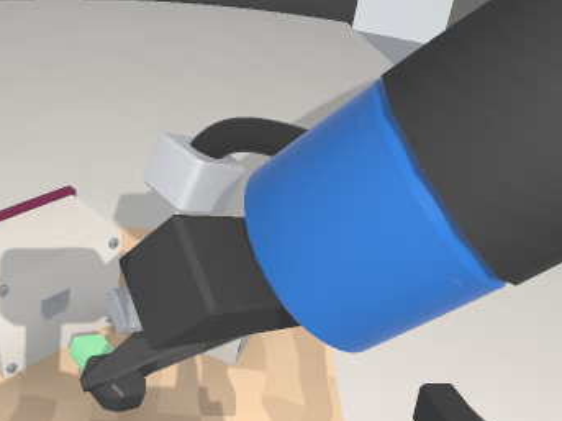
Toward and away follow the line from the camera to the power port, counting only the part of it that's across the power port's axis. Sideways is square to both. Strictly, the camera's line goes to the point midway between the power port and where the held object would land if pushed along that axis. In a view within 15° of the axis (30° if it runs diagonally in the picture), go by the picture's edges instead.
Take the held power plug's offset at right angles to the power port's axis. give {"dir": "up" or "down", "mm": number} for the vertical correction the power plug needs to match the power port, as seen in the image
{"dir": "up", "mm": 5.3}

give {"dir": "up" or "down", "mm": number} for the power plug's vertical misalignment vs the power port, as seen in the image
{"dir": "down", "mm": 5.3}

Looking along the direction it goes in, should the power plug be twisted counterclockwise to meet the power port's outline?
Yes.

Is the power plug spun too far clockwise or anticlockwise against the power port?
clockwise

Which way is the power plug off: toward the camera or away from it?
Away from the camera, 11.0 mm.

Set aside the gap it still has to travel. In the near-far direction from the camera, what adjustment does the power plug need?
Move it nearer the camera.

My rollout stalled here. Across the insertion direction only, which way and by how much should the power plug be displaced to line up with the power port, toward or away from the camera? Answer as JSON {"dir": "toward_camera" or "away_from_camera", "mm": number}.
{"dir": "toward_camera", "mm": 11.0}

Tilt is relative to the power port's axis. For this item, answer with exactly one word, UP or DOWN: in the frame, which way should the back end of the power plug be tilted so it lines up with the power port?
UP

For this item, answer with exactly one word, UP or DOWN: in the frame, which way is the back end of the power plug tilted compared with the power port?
DOWN

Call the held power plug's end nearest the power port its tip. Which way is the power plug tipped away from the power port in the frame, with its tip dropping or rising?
rising
